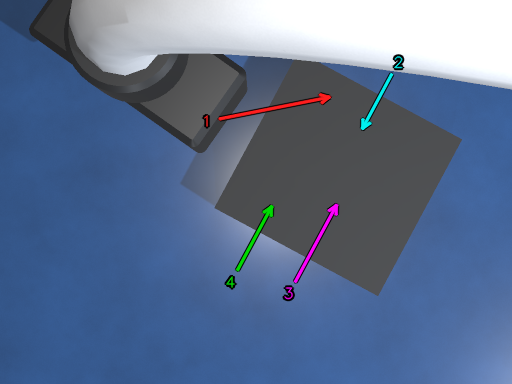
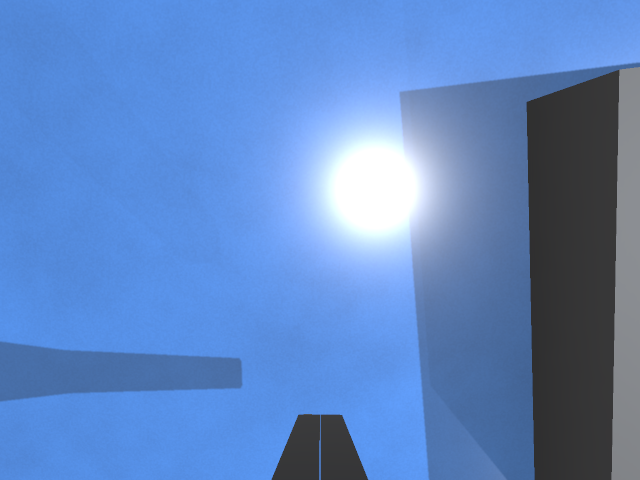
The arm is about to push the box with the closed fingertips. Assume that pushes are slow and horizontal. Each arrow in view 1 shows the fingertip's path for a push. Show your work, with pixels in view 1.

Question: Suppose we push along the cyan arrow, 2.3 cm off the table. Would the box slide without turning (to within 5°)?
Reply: Center of mass: (335, 174)
Path: (391, 74) to (362, 128)
Looking along the push, its line passes 0.1 cm left of the center of mass.
That leaves almost no lever to turn it.
Answer: Yes
